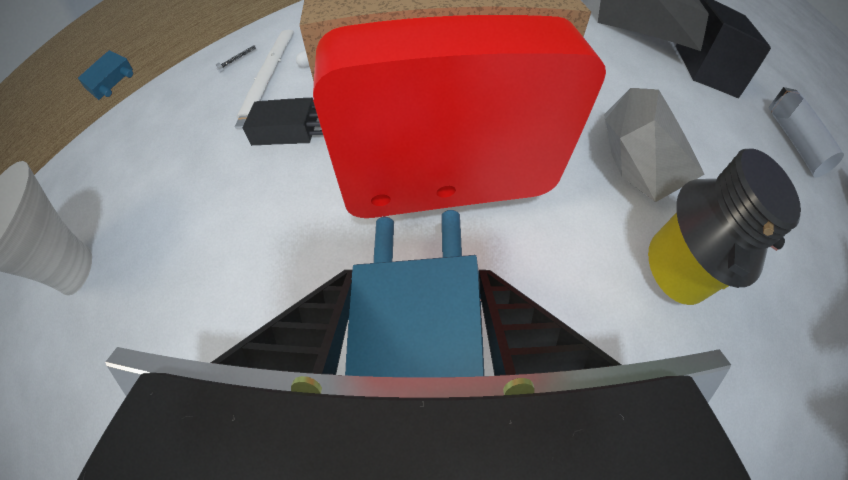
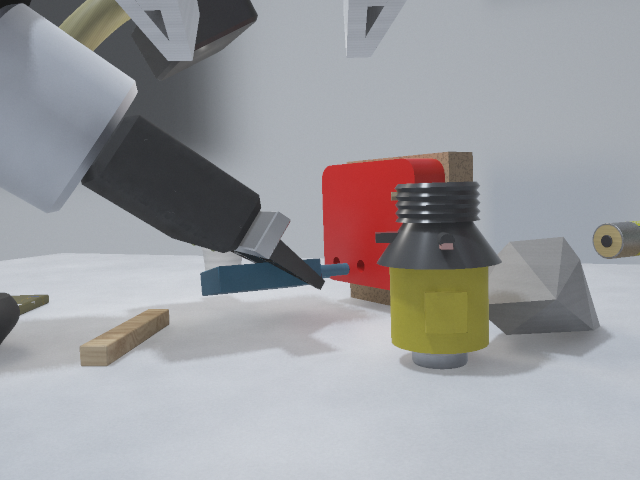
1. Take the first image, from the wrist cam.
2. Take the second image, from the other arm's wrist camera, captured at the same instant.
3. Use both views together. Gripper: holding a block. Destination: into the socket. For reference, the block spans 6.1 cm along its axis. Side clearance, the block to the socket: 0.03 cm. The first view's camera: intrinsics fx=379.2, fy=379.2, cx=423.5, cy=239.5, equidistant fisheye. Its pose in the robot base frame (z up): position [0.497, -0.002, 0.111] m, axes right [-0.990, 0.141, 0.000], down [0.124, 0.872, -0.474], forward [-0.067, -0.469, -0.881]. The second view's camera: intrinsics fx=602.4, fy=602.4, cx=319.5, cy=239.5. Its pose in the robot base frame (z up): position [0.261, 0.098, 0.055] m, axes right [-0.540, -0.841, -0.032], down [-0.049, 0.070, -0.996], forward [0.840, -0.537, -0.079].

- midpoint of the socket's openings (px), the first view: (413, 195)
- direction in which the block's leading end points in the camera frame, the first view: [0.00, -0.88, 0.48]
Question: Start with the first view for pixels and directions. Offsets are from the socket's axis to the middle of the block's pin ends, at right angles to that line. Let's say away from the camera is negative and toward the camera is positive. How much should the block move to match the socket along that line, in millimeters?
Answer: +2.3 mm
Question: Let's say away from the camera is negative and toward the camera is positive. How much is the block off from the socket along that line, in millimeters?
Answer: -2.3 mm
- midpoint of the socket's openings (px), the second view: (348, 264)
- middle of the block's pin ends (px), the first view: (417, 217)
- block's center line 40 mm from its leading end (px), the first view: (416, 357)
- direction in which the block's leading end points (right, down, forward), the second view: [0.91, -0.06, 0.41]
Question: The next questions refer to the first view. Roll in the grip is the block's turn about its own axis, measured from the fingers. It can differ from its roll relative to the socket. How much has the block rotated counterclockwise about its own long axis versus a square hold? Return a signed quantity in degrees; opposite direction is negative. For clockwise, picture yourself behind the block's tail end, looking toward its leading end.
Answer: 11
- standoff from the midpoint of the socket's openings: 5.9 mm
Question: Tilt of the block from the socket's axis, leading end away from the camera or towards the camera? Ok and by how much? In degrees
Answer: away, 1°
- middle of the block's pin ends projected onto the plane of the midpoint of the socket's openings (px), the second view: (348, 269)
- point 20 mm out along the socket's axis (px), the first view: (424, 257)
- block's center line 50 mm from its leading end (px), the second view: (234, 279)
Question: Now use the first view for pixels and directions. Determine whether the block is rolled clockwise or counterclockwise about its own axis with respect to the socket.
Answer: counterclockwise
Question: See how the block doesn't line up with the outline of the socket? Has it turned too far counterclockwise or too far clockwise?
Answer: counterclockwise
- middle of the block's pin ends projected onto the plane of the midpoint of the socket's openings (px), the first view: (414, 200)
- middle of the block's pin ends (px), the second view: (338, 270)
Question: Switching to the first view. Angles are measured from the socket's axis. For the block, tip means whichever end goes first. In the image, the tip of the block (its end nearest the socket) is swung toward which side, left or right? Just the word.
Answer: right
